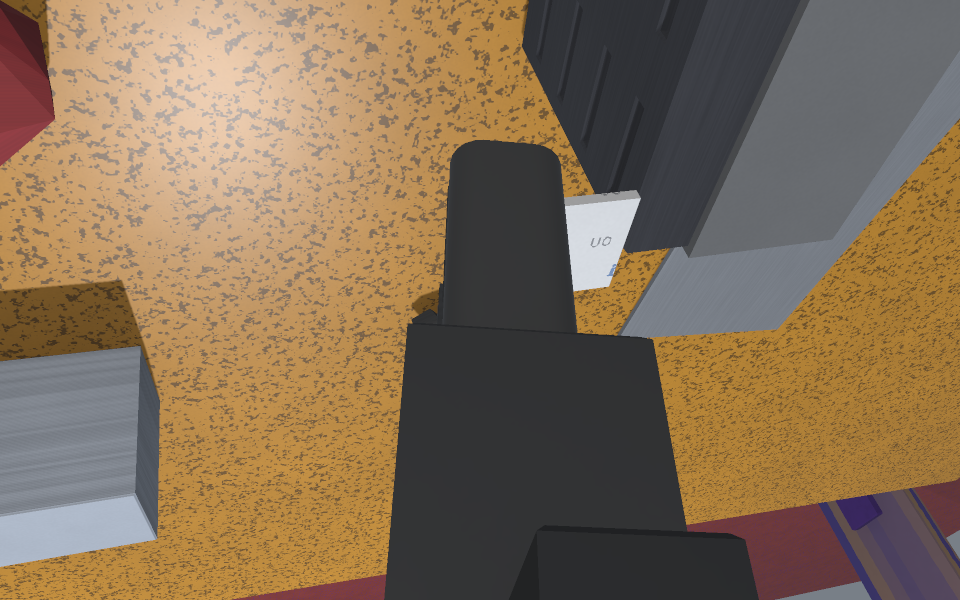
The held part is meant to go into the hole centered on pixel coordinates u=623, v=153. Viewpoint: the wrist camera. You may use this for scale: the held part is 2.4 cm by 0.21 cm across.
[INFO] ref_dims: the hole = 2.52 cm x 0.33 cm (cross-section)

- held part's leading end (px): (622, 241)
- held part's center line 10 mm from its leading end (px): (573, 247)
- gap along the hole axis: 10.2 mm
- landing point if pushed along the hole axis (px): (671, 235)
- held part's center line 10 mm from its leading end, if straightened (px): (573, 247)
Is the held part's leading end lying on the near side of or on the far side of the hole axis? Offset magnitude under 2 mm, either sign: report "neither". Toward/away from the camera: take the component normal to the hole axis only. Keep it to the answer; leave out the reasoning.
near side
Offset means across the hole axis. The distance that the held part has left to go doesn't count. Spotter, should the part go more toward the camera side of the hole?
No
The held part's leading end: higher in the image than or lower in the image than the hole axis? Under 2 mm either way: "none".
lower
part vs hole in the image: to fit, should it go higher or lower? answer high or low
high
